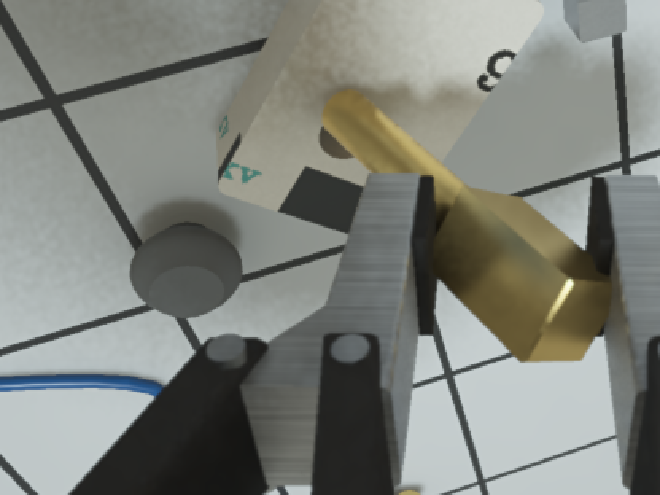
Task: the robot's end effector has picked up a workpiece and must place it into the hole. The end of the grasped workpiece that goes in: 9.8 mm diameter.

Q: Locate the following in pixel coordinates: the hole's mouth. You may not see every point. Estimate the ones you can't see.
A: (345, 137)
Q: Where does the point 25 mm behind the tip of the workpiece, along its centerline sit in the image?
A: (414, 176)
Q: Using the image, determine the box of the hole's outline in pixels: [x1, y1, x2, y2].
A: [318, 114, 372, 159]
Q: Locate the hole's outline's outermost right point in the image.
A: (372, 130)
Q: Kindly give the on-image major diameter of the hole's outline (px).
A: 54
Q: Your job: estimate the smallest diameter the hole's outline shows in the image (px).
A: 44
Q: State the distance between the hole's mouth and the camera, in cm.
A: 17.8 cm
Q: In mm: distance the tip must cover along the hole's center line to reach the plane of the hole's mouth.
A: 2.9 mm
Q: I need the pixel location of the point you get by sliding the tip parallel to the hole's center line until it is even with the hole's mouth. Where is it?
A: (342, 104)
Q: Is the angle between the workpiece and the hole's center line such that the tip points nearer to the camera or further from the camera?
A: nearer
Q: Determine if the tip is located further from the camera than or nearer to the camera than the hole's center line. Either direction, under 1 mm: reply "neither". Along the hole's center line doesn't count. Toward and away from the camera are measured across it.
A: nearer
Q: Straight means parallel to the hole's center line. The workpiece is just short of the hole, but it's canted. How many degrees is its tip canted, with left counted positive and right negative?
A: +21°
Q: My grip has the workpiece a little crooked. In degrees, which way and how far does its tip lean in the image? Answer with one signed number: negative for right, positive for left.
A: 21°
